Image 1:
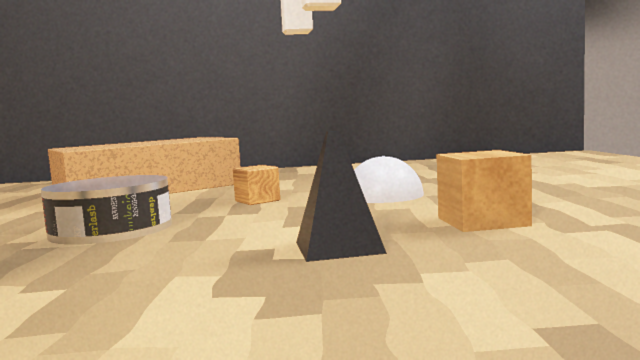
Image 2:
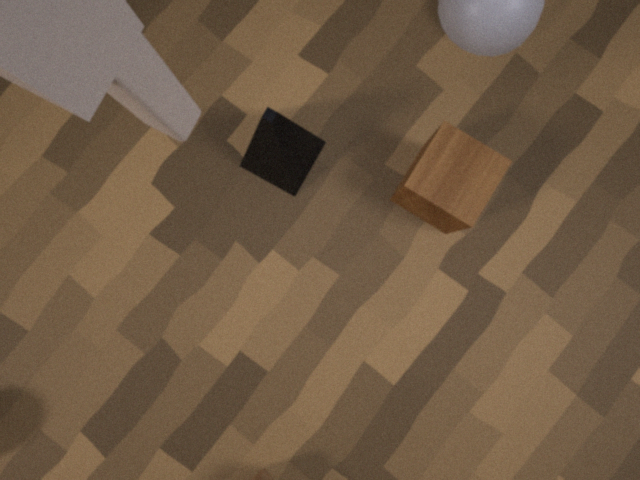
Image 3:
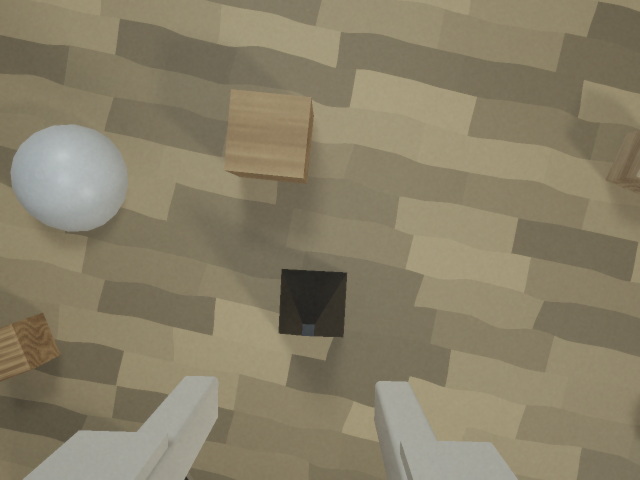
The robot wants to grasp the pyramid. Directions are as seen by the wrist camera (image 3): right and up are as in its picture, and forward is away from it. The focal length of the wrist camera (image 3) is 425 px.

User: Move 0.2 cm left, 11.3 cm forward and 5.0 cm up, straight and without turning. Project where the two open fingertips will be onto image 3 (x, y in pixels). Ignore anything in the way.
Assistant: (258, 254) and (348, 256)

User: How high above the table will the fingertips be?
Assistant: 0.9 cm

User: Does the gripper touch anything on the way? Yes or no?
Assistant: No

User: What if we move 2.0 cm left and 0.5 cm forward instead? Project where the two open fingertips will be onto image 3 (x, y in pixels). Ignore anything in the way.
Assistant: (169, 392) and (320, 396)

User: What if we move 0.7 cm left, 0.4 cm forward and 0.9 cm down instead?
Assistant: (202, 417) and (354, 422)

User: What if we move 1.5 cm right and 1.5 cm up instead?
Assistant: (259, 357) and (415, 361)

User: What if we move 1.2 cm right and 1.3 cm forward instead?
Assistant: (256, 385) and (399, 389)
